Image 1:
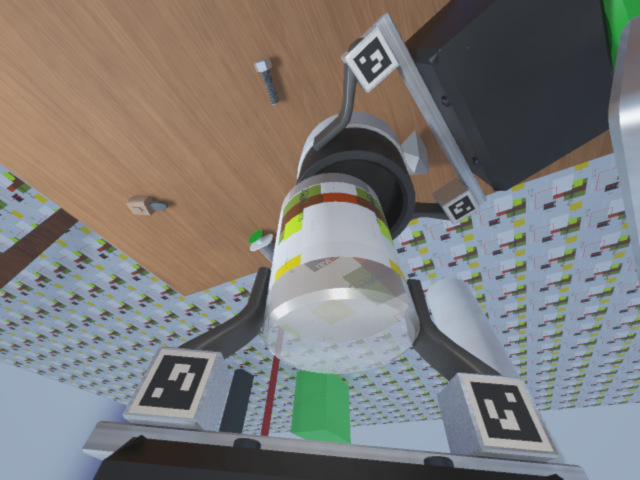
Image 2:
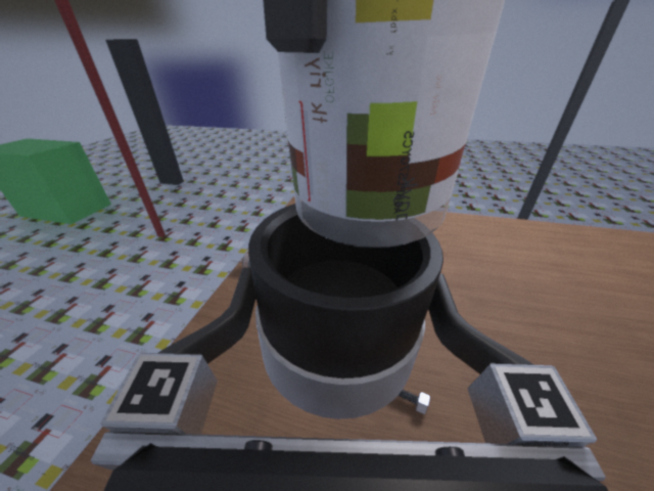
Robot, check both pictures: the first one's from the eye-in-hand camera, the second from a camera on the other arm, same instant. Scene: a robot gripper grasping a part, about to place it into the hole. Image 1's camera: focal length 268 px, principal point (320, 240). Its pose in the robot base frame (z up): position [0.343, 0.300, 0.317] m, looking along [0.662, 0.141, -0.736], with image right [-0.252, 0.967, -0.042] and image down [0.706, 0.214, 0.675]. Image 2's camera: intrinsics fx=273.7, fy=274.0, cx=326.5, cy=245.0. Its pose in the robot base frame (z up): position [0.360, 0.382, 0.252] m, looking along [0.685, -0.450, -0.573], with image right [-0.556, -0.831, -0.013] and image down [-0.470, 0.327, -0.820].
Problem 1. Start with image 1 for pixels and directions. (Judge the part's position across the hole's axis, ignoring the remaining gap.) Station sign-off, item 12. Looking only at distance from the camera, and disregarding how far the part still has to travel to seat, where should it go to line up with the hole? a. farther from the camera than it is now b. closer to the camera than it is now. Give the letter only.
a

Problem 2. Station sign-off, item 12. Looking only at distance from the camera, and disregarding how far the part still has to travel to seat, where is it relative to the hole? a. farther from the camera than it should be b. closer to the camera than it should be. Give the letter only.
b

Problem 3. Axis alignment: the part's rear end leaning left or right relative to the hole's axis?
Right

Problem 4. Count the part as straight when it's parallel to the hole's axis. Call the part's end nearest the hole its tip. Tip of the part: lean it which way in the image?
Right

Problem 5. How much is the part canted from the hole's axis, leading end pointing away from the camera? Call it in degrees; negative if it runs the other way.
0

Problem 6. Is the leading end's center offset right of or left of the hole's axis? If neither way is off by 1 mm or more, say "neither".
Left

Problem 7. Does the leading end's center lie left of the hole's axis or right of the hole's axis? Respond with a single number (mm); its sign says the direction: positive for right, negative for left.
-11.5
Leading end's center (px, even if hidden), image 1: (330, 216)
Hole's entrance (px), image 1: (352, 209)
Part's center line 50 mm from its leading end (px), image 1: (337, 296)
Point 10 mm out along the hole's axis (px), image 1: (353, 220)
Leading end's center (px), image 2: (368, 206)
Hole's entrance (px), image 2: (344, 237)
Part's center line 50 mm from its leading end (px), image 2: (381, 22)
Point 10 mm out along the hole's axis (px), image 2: (346, 211)
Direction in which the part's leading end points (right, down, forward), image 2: [0.04, 0.78, 0.62]
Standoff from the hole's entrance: 8.0 mm
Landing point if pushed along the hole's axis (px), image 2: (366, 225)
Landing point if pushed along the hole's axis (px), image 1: (331, 207)

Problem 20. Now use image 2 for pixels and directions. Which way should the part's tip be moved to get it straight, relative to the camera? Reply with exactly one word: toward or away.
toward

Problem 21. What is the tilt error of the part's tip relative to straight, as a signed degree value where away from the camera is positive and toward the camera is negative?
+4°
